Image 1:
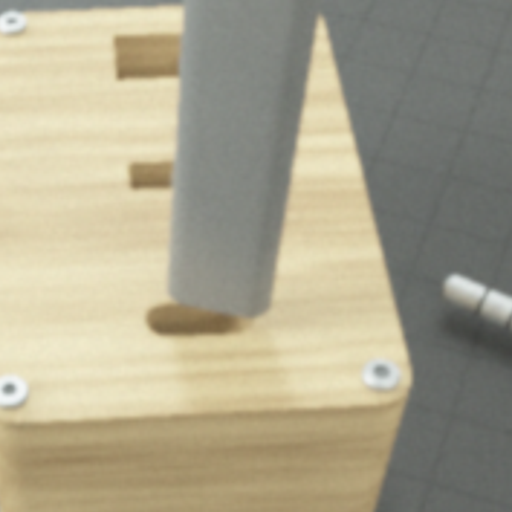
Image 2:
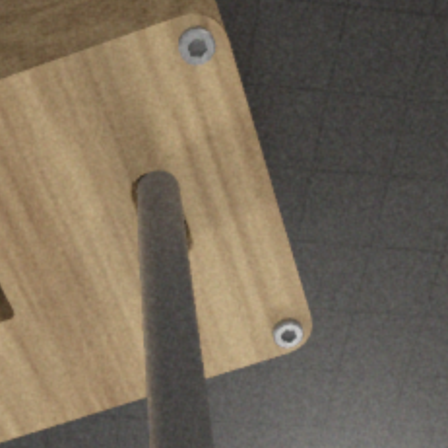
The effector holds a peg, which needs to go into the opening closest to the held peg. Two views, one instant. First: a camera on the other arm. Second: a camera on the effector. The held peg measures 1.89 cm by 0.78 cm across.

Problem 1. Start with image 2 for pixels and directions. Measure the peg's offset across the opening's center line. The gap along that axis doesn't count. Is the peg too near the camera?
Yes
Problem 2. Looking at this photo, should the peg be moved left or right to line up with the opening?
It should be moved right.
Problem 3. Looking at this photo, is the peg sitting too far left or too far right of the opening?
It's sitting too far left.
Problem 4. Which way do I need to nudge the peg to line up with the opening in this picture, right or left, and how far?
Right, 1 mm
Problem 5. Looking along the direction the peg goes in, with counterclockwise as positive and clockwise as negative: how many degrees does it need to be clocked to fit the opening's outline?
18°
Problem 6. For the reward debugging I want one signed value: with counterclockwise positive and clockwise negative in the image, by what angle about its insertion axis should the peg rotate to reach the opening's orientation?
18°
